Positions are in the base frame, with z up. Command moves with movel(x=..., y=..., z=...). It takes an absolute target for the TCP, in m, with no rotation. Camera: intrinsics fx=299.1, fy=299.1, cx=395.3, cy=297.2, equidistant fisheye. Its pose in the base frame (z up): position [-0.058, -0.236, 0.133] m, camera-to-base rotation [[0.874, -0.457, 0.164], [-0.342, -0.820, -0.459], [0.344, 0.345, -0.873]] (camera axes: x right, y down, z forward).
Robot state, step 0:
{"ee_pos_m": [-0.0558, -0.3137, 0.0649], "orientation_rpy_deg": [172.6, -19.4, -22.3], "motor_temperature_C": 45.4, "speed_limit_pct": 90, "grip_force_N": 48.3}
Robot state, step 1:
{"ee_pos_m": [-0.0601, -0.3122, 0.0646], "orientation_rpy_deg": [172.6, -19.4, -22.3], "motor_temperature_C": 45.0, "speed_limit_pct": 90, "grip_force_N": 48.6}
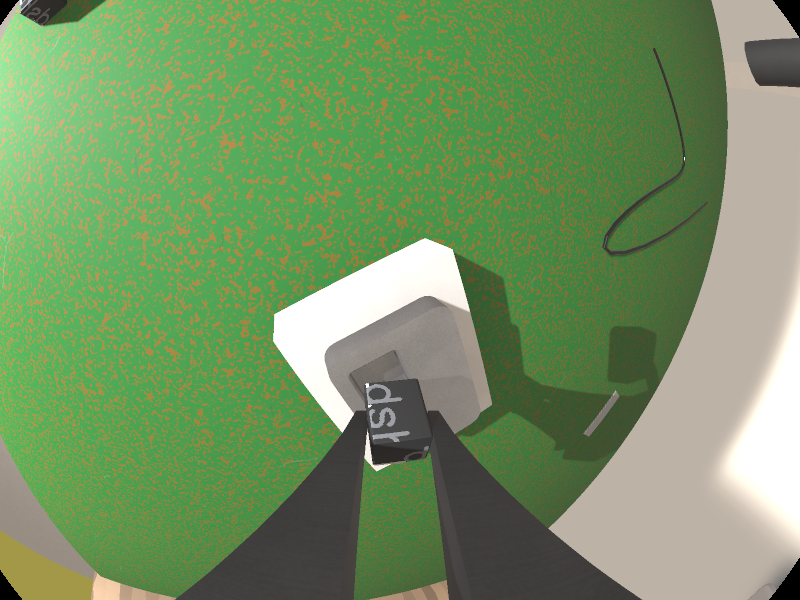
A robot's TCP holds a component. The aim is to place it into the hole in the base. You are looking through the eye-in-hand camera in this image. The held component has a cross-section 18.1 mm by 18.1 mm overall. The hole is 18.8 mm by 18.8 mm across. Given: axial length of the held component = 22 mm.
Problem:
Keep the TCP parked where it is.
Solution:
movel(x=-0.0601, y=-0.3122, z=0.0646)
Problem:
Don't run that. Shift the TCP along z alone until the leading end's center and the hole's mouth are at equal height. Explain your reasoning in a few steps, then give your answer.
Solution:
Now at [-0.0601, -0.3122, 0.0646]
Move by [0.0000, 0.0000, -0.0091]
x: -0.0601 + 0.0000 = -0.0601
y: -0.3122 + 0.0000 = -0.3122
z: 0.0646 - 0.0091 = 0.0555
So: movel(x=-0.0601, y=-0.3122, z=0.0555)
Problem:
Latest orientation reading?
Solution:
[172.6, -19.4, -22.3]
